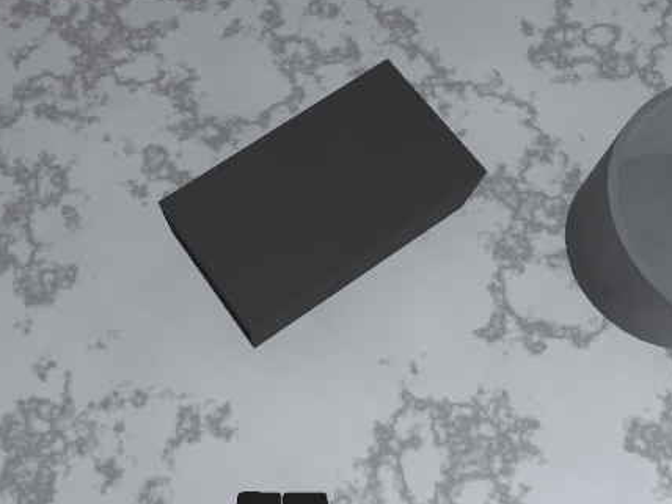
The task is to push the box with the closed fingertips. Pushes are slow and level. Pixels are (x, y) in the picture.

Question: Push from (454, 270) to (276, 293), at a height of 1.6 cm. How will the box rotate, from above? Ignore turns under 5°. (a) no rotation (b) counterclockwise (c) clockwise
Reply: c
